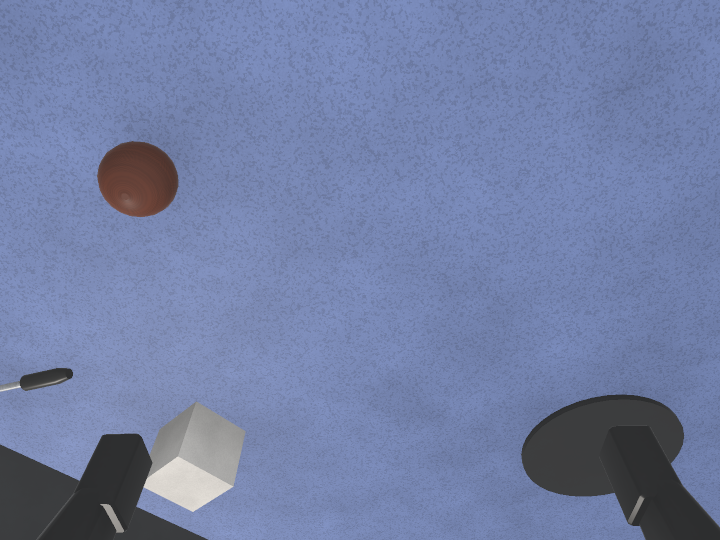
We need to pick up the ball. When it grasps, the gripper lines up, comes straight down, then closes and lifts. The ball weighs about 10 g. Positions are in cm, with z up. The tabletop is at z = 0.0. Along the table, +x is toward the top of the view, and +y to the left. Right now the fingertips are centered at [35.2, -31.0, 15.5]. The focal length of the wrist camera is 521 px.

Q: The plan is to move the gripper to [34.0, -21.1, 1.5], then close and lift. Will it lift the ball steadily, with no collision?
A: Yes.

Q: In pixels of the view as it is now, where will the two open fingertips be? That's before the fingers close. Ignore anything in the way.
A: [36, 194] and [246, 189]

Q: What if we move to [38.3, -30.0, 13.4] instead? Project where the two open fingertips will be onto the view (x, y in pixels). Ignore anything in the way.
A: [98, 269] and [553, 259]

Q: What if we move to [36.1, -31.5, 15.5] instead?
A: [163, 420] and [641, 412]

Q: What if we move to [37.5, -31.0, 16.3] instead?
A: [100, 405] and [658, 396]

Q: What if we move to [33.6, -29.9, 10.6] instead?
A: [179, 343] and [491, 337]

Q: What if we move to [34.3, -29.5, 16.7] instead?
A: [60, 530] and [537, 523]

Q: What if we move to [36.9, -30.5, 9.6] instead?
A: [188, 230] and [520, 222]
